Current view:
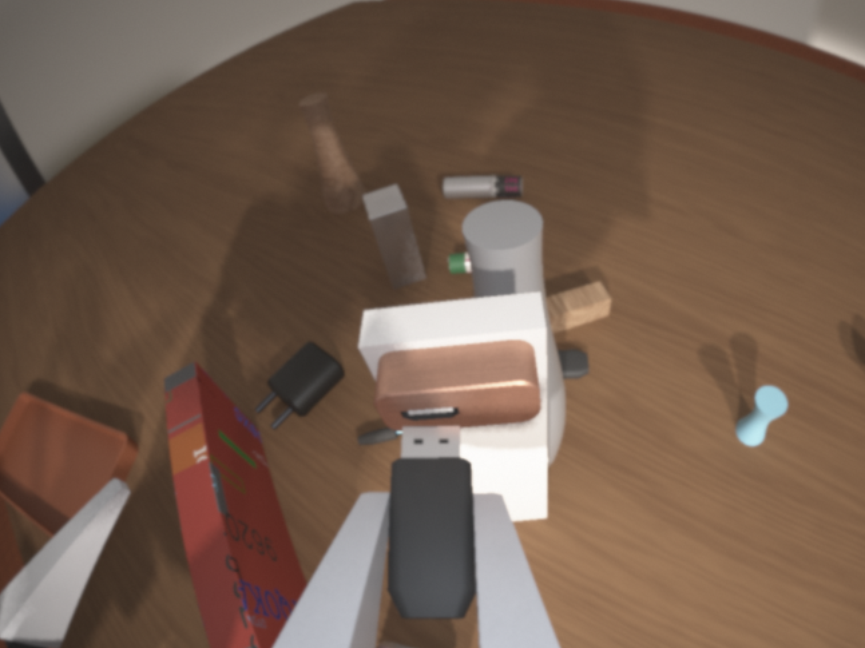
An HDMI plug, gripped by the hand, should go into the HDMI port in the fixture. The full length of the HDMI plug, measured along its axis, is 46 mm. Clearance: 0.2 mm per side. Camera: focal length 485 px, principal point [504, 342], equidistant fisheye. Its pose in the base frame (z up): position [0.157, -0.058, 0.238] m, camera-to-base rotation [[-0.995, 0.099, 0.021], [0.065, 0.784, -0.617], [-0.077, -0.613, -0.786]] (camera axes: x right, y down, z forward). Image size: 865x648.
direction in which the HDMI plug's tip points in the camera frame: [-0.06, -0.78, 0.62]
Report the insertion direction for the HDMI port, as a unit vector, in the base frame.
[0.00, -1.00, 0.00]
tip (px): [431, 430]
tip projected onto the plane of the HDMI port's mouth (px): [432, 417]
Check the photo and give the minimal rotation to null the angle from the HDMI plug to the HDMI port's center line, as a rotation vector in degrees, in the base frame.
[0, 0, 0]
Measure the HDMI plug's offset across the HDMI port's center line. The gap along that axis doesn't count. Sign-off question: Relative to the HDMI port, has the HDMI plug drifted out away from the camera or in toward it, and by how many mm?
Out away from the camera, 1.7 mm
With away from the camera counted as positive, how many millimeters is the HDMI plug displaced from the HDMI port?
1.7 mm
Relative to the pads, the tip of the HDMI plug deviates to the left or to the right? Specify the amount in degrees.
0.8° left
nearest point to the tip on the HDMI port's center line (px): [430, 426]
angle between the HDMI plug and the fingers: 31.3°
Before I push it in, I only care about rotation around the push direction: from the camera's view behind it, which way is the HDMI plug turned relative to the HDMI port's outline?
Clockwise
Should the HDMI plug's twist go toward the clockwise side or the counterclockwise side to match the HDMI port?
counterclockwise
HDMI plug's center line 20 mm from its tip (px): [431, 506]
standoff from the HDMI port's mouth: 0.34 cm
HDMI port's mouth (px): [430, 414]
